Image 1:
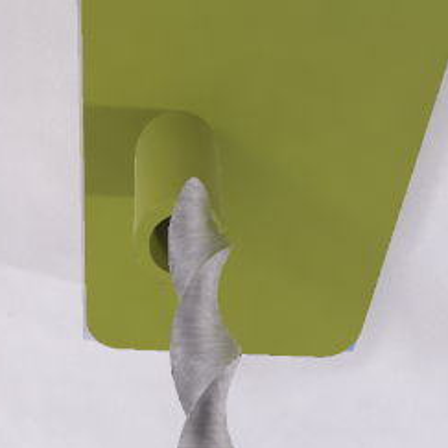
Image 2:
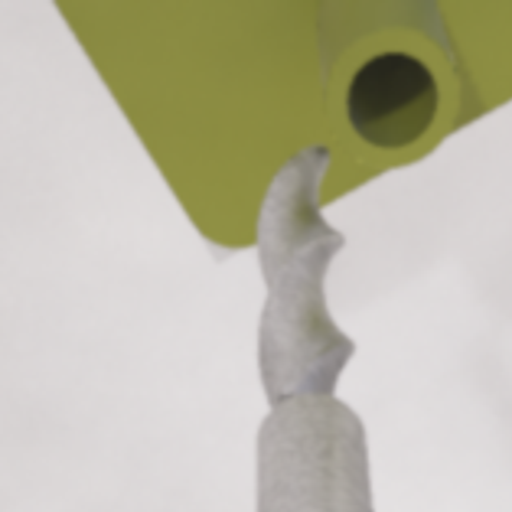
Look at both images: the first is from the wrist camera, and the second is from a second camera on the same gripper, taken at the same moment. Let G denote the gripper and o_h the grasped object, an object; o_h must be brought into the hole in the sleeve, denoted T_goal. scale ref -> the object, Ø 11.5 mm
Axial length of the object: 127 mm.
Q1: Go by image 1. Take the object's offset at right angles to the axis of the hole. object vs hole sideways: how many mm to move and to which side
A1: 4 mm, left

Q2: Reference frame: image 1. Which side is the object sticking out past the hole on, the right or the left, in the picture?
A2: right

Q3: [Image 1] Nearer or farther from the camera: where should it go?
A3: farther

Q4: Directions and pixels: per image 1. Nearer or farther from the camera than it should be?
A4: nearer
